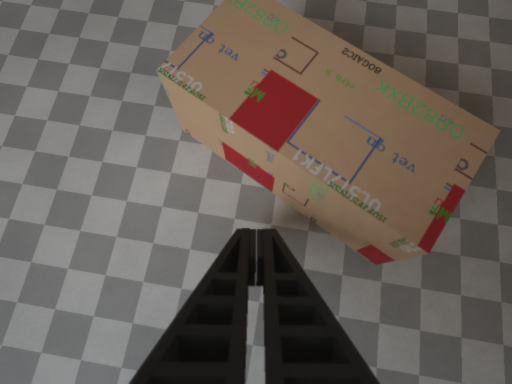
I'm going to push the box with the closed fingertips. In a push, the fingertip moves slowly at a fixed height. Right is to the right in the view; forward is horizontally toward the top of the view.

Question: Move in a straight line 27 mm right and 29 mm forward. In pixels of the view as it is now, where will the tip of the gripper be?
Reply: [324, 168]

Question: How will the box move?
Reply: It slides, and turns counterclockwise by about 20° (seen from above).
